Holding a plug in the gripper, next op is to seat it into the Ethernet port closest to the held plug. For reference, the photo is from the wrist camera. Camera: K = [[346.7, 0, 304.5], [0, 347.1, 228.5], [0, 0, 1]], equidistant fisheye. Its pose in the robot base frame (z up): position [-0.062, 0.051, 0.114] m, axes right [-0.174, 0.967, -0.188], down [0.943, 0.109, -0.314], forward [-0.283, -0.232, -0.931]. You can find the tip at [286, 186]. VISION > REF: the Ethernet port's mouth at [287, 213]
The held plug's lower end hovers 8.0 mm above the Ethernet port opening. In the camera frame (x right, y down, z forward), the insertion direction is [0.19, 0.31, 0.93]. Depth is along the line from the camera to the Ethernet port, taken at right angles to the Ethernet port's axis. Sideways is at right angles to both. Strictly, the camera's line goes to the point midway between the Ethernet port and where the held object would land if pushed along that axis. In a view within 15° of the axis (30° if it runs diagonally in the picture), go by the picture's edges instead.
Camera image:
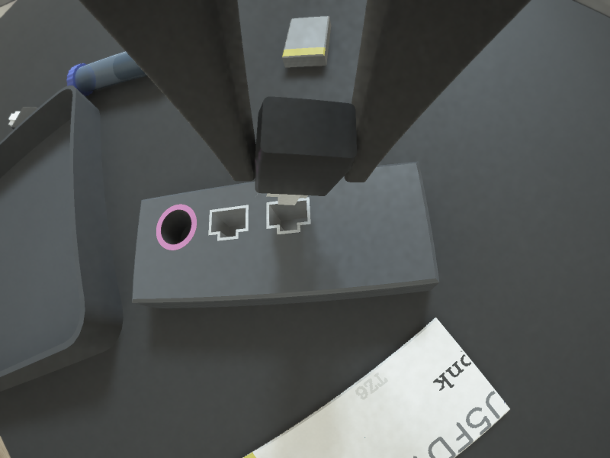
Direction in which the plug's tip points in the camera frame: [-0.14, 0.12, 0.98]
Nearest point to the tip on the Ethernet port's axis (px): [281, 203]
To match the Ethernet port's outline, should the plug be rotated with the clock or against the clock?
against
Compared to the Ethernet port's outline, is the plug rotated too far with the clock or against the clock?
with
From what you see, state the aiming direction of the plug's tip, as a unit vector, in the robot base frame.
[-0.14, -0.35, -0.93]
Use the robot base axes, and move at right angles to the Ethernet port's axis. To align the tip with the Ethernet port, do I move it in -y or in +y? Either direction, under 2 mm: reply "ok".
ok
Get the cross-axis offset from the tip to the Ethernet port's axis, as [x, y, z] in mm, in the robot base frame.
[5.3, -0.5, 0.0]
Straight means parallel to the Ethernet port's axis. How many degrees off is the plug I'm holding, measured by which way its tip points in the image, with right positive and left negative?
-10.4°
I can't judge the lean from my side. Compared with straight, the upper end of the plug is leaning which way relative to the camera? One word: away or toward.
toward
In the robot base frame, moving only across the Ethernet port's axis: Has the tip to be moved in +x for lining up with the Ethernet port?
Yes
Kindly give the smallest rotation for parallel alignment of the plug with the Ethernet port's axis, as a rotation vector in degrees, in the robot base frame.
[21, -8, 0]
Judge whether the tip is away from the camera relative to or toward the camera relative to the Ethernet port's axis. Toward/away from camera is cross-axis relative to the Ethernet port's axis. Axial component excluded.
Away
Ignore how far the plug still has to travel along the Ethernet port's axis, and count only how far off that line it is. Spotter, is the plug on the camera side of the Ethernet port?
No
